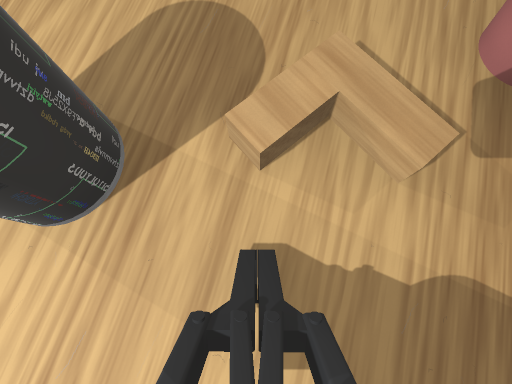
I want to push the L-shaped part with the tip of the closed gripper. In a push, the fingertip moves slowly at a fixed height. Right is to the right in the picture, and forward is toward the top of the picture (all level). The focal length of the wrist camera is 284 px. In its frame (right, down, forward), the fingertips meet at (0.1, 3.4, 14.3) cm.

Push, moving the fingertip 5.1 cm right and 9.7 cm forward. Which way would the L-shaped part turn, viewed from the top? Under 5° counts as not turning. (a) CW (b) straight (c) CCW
b
